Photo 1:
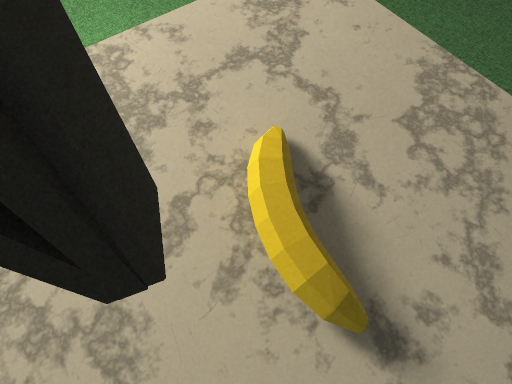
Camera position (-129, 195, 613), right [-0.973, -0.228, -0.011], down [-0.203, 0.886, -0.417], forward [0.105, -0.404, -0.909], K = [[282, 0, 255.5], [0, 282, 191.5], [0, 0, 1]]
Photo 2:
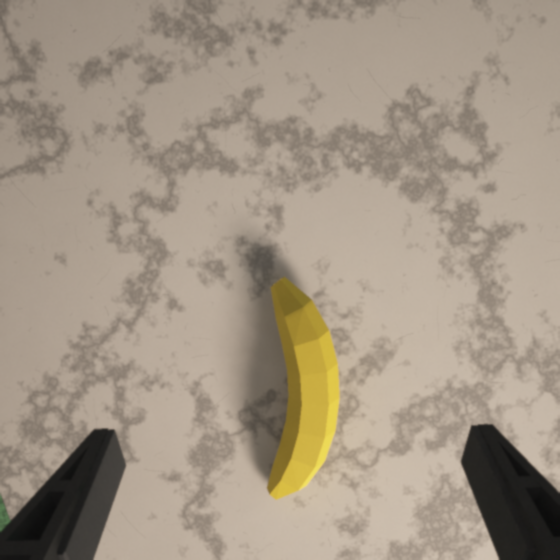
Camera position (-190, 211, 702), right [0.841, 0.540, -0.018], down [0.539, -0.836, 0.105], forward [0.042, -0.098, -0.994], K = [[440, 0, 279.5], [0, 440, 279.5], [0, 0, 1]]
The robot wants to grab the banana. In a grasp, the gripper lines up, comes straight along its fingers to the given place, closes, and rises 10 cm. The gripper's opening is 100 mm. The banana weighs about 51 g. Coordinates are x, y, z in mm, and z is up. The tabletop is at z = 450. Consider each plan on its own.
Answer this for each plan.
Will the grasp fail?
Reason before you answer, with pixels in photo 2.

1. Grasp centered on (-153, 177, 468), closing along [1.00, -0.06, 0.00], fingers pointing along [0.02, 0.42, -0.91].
Open fingertips: (237, 270) and (385, 377)
Their height above the table: 18 mm
Way in: clear.
The fingers overlap it by 11 mm from their tips.
They meet a corner or a slope.
That's too steep for friction to hold.
Answer: Yes

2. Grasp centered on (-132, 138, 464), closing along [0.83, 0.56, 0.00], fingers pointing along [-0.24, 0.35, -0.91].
Open fingertips: (216, 399) and (394, 397)
Their height above the table: 14 mm
Way in: clear.
The fingers overlap it by 16 mm from their tips.
Width at the pads: 28 mm
Once gripped, the pads press on it about 15° from head-on.
Weight: about 51 g
Center of mass: (305, 395)
The pads can hold that.
Answer: No

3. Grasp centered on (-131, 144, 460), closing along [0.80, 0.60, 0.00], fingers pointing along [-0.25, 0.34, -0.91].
Open fingertips: (225, 395) and (400, 383)
Their height above the table: 10 mm
Way in: clear.
The fingers overlap it by 21 mm from their tips.
Width at the pads: 29 mm
Once gripped, the pads press on it about 5° from head-on.
Weight: about 51 g
Center of mass: (305, 395)
The pads can hold that.
Answer: No

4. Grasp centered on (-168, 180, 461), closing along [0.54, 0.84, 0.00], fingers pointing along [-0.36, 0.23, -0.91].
Open fingertips: (210, 337) and (374, 263)
Their height above the table: 11 mm
Way in: clear.
The fingers overlap it by 17 mm from their tips.
Width at the pads: 23 mm
Once gripped, the pads press on it about 5° from head-on.
Weight: about 51 g
Center of mass: (305, 395)
The pads can hold that.
Answer: No

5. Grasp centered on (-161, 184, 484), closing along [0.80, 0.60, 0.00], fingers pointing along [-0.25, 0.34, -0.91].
Open fingertips: (208, 316) and (407, 302)
Their height above the table: 34 mm
Way in: clear.
Between the pads: nothing. They close 12 mm short of it.
Answer: Yes
